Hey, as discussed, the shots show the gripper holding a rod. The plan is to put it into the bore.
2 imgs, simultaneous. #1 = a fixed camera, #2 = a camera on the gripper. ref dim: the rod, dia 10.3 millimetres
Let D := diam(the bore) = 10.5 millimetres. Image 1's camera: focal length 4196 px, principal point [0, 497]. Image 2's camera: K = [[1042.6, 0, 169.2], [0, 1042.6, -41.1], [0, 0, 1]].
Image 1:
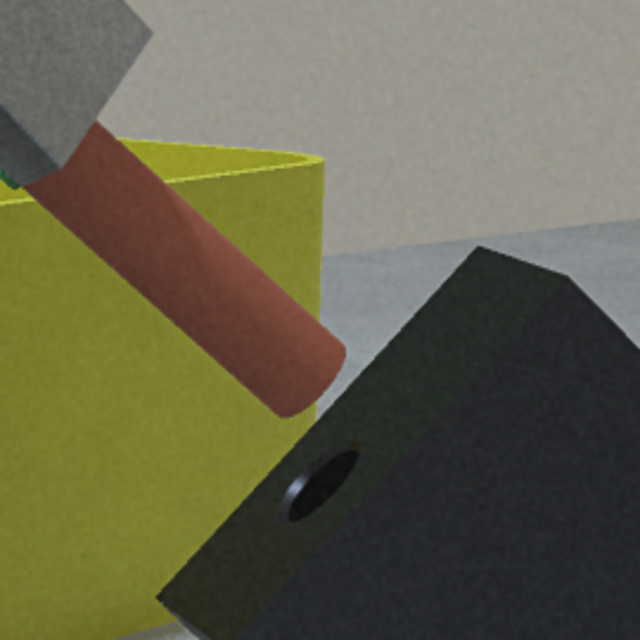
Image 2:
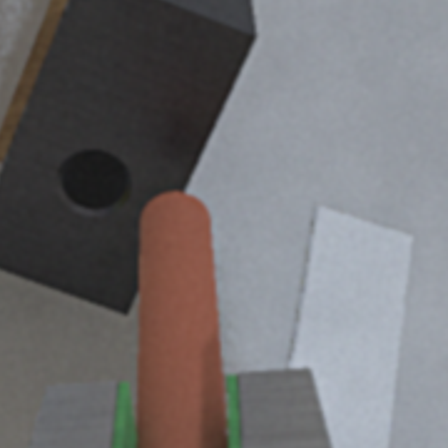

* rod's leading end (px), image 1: [310, 380]
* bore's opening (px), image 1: [319, 481]
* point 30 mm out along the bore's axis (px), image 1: [128, 297]
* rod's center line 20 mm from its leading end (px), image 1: [177, 260]
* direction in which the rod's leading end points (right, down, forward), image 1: [0.71, 0.61, 0.35]
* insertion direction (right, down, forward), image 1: [0.70, 0.66, 0.29]
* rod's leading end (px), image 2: [176, 222]
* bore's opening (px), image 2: [93, 183]
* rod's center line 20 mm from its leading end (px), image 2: [178, 314]
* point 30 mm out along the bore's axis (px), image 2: [71, 298]
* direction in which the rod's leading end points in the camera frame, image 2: [-0.01, -0.36, 0.93]
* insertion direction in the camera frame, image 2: [0.03, -0.30, 0.95]
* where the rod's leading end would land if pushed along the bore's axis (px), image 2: [177, 178]
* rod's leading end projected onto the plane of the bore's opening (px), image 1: [391, 459]
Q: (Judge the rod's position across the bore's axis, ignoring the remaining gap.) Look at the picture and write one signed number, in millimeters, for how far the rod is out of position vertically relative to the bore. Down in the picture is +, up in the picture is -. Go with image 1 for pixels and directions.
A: -7.1 mm
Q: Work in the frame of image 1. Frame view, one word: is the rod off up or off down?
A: up
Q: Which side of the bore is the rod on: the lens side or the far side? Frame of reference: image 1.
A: the lens side
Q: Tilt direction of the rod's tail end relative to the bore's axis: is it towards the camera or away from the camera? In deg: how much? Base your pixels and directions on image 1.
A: 4 deg towards
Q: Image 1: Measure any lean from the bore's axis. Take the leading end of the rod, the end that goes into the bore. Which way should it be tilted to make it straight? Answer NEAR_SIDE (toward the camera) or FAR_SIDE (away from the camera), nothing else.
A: NEAR_SIDE
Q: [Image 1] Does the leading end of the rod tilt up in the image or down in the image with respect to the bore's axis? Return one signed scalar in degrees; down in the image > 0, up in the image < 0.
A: -2
